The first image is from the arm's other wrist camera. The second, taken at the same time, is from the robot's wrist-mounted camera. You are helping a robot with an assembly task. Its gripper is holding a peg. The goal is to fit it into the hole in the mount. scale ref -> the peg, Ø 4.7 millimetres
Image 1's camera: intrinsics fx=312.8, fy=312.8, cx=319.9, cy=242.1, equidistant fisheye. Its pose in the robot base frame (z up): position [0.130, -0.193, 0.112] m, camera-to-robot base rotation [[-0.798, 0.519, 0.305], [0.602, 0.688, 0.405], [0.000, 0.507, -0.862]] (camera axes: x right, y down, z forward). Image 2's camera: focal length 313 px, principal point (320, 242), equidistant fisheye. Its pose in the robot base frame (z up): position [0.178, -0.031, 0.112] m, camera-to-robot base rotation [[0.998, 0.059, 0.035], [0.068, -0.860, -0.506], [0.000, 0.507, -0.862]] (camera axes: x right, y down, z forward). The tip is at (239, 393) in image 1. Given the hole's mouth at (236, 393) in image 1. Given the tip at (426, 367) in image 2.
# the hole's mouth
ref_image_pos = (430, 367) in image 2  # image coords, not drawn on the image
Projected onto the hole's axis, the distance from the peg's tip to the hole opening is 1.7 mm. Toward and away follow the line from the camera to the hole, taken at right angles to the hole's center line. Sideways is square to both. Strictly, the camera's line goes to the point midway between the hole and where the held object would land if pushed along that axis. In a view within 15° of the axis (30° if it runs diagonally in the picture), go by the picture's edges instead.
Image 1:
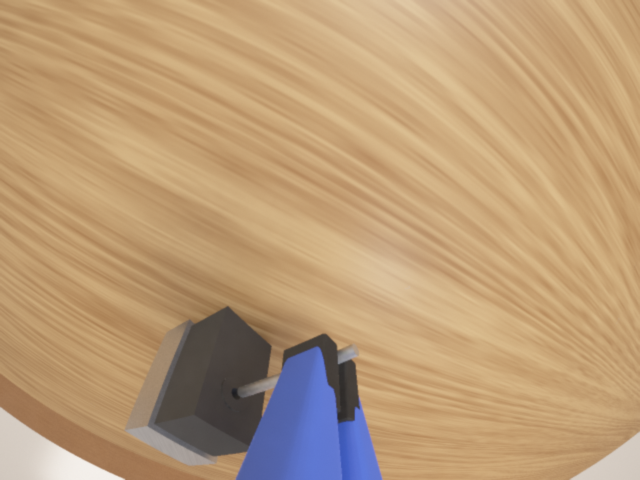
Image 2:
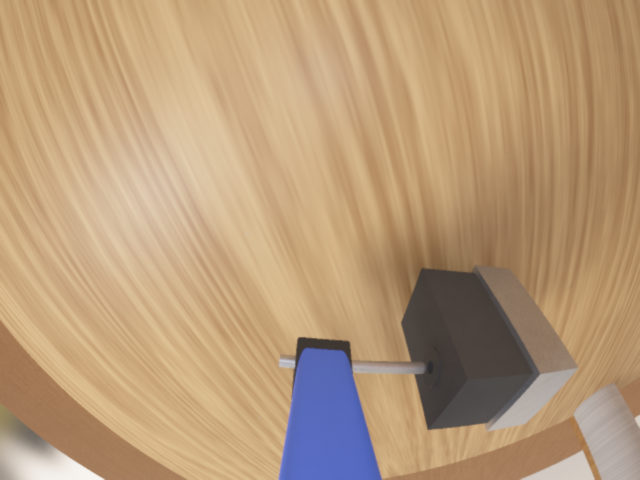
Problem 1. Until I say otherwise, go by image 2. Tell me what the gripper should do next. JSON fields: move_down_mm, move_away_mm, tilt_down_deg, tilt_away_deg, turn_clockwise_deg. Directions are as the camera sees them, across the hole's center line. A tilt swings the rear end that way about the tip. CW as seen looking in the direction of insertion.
{"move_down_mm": -0.1, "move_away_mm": 0.1, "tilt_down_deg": 0, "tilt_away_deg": 0, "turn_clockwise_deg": 0}
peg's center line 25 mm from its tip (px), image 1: (286, 377)
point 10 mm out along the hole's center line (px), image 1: (253, 388)
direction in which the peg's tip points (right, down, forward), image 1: [-0.83, 0.48, 0.28]
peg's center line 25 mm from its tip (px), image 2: (362, 366)
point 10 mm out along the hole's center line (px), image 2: (406, 367)
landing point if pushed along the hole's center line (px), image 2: (430, 367)
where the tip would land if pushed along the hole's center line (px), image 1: (236, 394)
